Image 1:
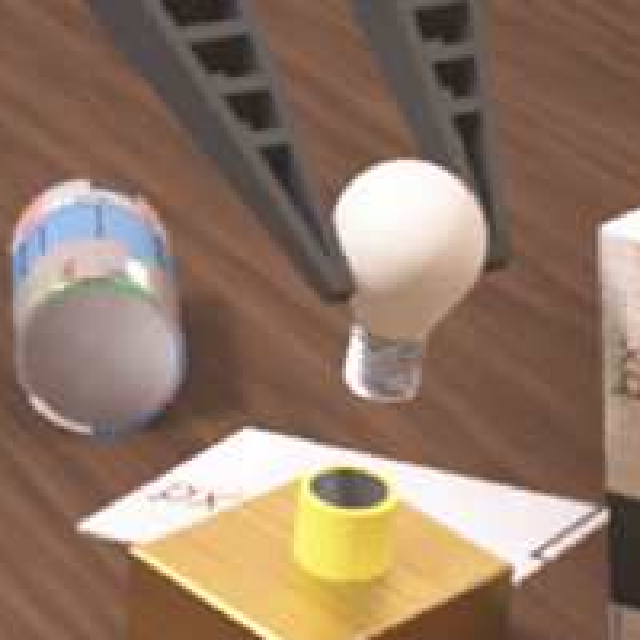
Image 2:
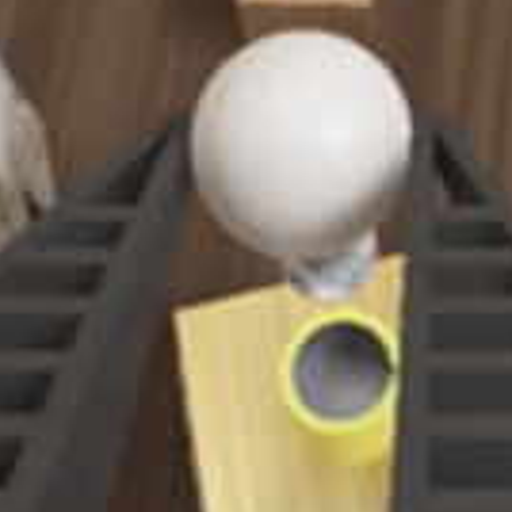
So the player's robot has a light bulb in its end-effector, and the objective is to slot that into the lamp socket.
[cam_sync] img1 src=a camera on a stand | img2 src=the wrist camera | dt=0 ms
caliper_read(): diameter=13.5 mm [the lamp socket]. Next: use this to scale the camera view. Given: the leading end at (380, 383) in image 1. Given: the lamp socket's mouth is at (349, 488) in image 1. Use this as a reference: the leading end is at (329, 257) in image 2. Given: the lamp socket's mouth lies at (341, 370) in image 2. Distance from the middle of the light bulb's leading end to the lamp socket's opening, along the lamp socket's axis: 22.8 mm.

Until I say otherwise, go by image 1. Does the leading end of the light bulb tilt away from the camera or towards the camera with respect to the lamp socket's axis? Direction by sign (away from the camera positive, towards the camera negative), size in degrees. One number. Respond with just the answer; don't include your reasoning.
1.5
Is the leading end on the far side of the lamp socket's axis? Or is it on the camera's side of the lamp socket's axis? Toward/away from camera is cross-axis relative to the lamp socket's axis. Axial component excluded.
Camera's side
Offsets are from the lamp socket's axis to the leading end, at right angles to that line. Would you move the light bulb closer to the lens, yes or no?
No
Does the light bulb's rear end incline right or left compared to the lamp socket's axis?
Right
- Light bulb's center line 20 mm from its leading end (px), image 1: (401, 276)
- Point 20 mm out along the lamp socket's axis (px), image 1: (360, 383)
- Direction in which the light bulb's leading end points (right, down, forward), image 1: [-0.24, 0.78, 0.58]
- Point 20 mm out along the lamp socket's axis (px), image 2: (331, 310)
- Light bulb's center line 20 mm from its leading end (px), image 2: (309, 173)
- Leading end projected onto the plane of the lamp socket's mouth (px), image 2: (340, 329)
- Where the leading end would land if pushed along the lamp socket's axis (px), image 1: (368, 504)
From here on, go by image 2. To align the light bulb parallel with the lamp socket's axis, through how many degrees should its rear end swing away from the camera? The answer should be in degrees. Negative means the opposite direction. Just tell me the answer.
-4.2
